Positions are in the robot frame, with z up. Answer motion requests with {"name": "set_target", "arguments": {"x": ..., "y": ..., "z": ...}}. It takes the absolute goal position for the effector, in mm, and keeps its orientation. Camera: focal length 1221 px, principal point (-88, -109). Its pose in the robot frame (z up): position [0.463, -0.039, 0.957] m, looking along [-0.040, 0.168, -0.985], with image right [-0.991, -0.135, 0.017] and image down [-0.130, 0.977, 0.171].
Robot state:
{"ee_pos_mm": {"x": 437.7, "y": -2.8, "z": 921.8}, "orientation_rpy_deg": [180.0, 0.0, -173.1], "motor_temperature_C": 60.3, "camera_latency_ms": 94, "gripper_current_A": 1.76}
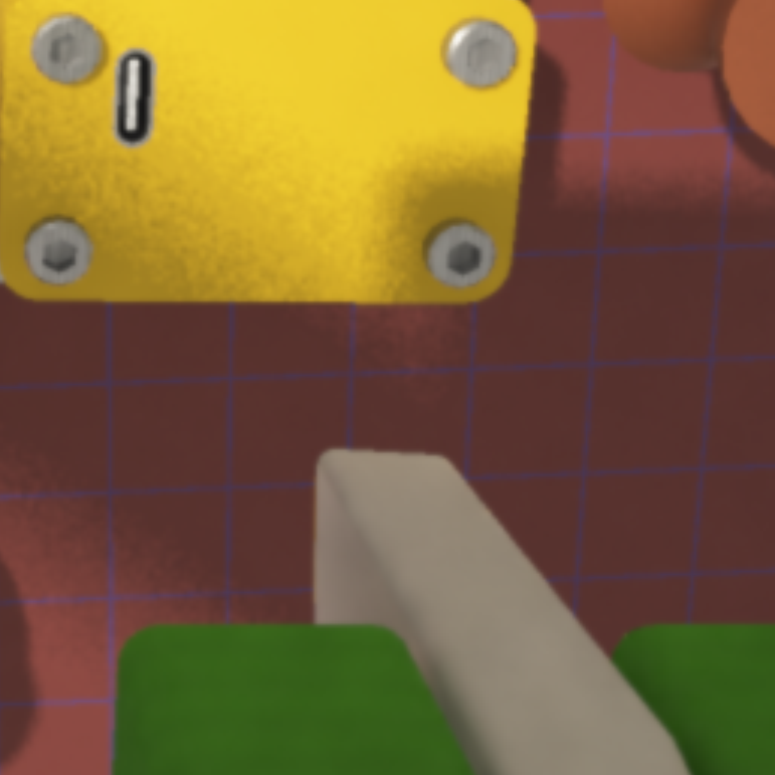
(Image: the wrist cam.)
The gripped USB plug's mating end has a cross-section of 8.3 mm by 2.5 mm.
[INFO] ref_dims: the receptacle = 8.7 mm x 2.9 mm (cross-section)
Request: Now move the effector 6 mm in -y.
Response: {"name": "set_target", "arguments": {"x": 437.7, "y": -8.8, "z": 921.8}}

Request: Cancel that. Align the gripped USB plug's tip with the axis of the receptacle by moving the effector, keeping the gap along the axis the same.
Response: {"name": "set_target", "arguments": {"x": 438.4, "y": -7.3, "z": 921.8}}
